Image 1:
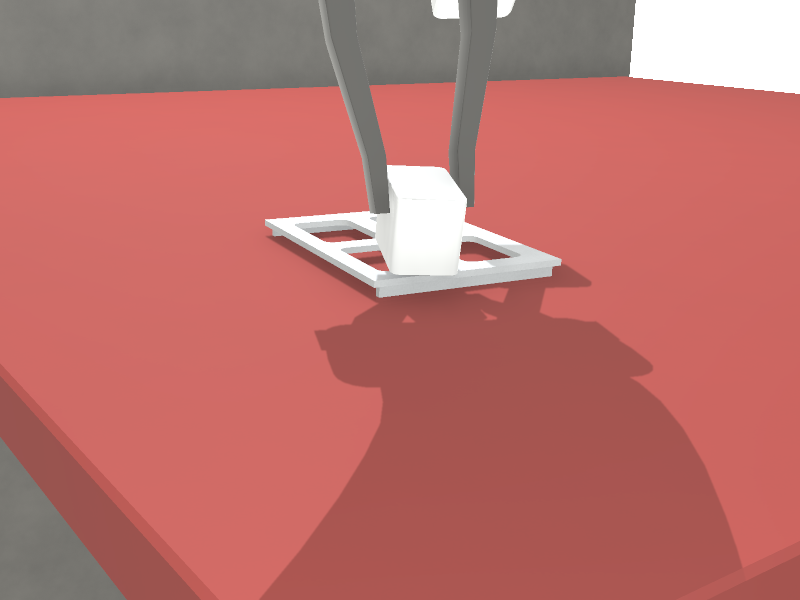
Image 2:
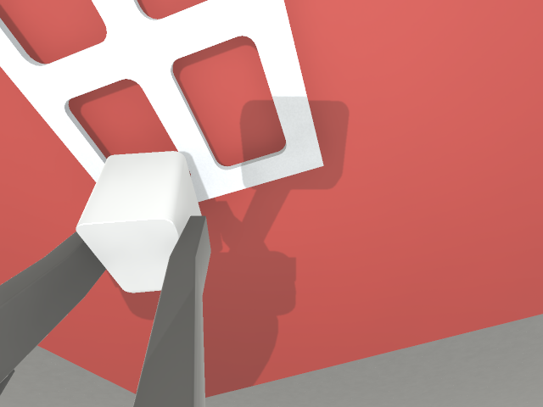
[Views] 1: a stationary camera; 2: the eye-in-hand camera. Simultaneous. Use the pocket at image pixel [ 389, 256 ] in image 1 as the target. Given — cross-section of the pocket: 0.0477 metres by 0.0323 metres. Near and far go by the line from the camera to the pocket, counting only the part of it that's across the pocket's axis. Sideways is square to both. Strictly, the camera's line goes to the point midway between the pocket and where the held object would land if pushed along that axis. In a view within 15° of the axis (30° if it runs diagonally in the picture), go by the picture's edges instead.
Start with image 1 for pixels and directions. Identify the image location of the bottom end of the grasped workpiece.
(414, 254)
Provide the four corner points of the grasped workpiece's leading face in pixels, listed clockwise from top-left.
(373, 235), (436, 236), (459, 276), (391, 275)
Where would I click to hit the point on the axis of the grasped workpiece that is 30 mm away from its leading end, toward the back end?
(421, 192)
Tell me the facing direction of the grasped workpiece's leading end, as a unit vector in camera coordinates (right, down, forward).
[-0.10, 0.90, 0.42]
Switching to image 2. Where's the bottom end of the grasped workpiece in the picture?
(160, 194)
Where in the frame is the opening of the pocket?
(133, 145)
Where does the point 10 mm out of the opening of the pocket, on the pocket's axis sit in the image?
(124, 157)
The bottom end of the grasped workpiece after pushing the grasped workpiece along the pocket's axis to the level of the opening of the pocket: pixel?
(163, 186)
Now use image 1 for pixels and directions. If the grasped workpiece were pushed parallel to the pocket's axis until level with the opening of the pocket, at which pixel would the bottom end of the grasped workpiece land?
(414, 267)
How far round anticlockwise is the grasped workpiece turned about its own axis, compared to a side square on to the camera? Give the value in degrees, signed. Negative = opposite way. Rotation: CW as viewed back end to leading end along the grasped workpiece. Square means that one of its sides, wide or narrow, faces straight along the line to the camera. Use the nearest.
14
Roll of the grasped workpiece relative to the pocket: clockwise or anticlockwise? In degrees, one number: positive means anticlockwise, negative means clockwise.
-16
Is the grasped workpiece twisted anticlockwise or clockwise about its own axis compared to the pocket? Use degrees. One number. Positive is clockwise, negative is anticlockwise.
16
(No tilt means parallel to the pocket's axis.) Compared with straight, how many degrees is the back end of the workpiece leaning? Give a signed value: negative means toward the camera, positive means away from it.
-9°
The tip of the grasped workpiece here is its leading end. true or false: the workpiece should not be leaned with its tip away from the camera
true
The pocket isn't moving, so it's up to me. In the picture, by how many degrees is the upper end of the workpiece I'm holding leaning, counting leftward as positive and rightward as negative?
-4°
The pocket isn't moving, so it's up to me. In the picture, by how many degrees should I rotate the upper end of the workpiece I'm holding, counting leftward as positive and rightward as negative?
4°
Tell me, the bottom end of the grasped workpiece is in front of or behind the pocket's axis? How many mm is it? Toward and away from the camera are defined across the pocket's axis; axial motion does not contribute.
In front, 19 mm
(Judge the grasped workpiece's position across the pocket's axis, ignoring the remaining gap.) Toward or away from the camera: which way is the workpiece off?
Toward the camera
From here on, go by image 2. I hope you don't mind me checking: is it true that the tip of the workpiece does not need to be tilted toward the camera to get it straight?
Yes
